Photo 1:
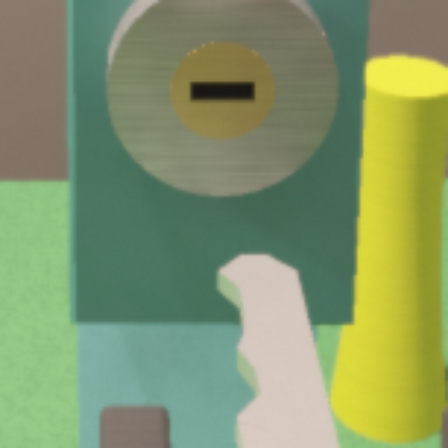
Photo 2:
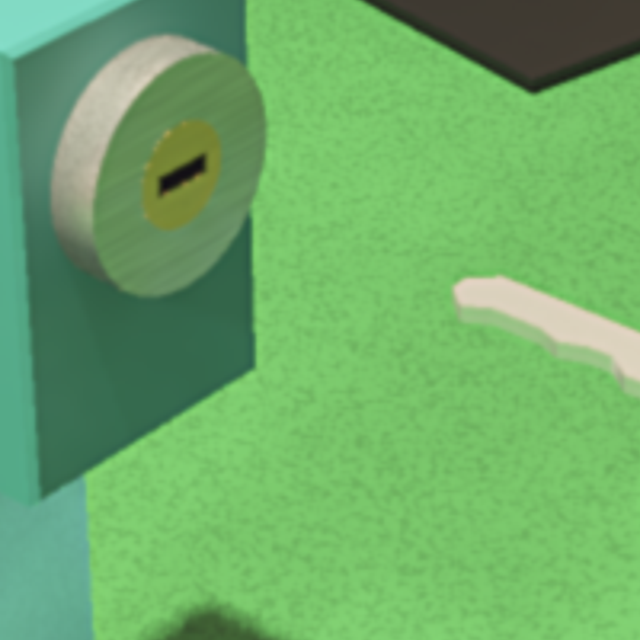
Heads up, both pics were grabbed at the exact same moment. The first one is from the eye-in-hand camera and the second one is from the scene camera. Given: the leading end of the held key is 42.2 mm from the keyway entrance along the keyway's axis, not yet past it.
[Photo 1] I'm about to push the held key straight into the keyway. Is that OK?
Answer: Yes. It's lined up and straight, so push it straight in.
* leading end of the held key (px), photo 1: [253, 263]
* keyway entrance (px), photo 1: [222, 91]
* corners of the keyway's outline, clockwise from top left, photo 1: [190, 81], [254, 81], [254, 100], [190, 100]
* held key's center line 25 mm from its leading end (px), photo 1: [283, 427]
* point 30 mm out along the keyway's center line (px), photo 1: [241, 204]
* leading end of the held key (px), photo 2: [459, 291]
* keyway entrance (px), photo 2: [182, 174]
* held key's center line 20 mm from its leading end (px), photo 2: [606, 352]
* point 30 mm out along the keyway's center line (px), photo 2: [375, 256]
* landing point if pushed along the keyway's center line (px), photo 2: [182, 174]
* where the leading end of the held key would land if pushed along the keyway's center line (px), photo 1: [223, 90]
